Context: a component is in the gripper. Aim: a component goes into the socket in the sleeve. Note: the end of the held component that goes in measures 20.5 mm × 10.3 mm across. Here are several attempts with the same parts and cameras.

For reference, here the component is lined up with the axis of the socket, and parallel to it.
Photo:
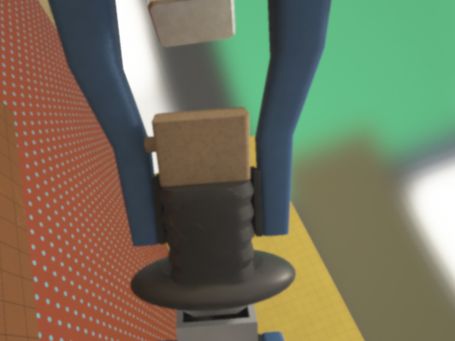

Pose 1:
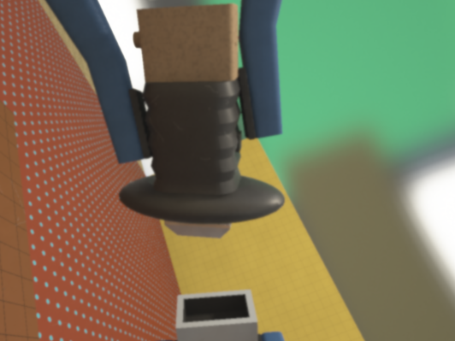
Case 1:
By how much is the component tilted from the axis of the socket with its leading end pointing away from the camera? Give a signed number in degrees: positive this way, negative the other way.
0
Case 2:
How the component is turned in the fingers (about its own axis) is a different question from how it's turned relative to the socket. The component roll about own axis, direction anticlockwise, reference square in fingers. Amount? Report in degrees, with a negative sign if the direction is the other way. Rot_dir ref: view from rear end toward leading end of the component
-13
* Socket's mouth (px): x=215, y=307
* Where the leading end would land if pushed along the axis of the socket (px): x=206, y=289

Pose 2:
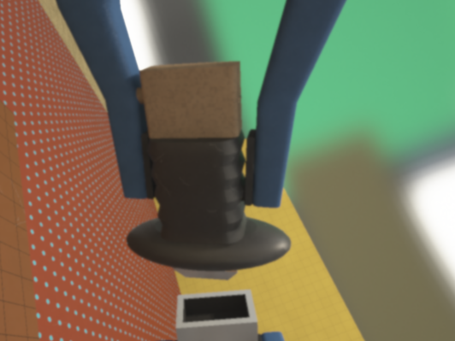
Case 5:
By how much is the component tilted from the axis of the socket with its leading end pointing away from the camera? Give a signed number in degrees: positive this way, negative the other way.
1
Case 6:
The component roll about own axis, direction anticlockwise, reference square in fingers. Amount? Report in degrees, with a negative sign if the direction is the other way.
0
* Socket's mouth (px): x=215, y=307
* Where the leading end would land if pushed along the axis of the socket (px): x=210, y=298

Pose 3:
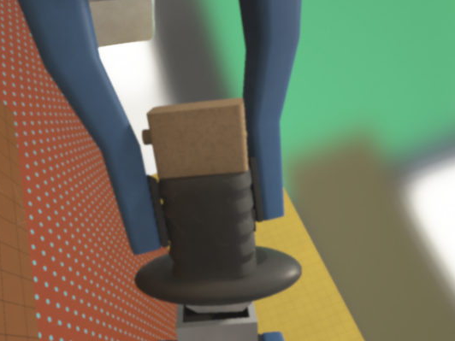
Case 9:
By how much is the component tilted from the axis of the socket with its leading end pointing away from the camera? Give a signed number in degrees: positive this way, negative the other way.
-2
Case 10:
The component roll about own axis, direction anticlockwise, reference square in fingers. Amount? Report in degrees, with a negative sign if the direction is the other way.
-25
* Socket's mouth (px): x=215, y=307
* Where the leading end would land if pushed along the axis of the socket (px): x=220, y=310

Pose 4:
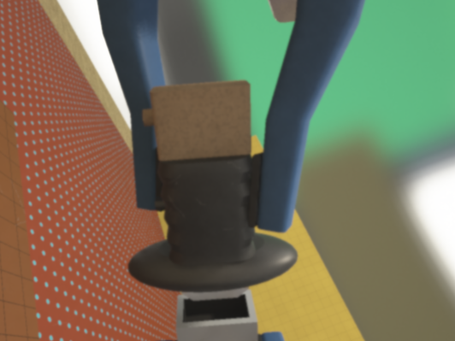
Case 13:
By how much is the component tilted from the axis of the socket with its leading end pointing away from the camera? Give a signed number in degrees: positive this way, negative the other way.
-1
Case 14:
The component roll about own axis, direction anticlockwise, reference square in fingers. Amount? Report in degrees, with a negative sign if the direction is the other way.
28
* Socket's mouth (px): x=215, y=307
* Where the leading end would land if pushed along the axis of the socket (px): x=216, y=307

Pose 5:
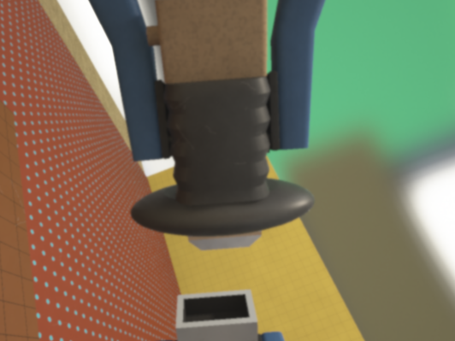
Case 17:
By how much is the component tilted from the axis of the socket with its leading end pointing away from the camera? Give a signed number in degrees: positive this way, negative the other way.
0
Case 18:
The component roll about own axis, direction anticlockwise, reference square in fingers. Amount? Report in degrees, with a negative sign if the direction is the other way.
0
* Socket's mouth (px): x=215, y=307
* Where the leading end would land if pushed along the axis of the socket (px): x=228, y=306

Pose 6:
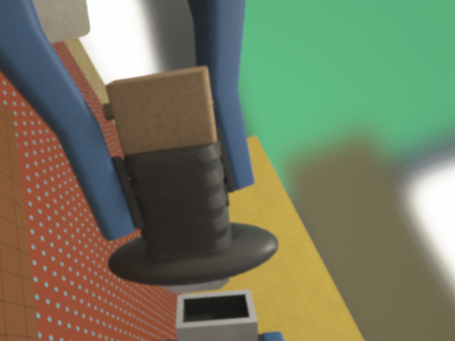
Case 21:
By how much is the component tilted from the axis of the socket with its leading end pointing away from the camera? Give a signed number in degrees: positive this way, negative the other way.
0
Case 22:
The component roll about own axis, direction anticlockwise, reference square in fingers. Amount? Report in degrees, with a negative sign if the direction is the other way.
-32
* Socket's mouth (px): x=215, y=307
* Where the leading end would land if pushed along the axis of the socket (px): x=201, y=308

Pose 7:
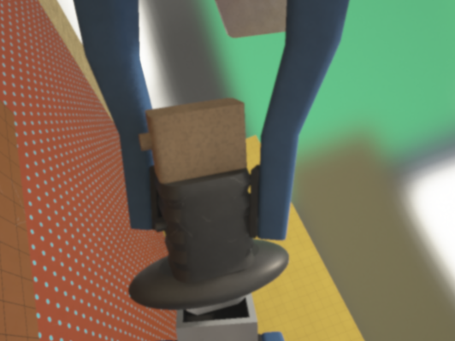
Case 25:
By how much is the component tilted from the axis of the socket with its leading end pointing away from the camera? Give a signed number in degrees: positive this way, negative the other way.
0
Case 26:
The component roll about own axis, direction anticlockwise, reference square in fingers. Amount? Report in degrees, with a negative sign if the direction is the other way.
31
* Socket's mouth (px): x=215, y=307
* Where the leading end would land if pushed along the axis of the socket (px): x=215, y=306
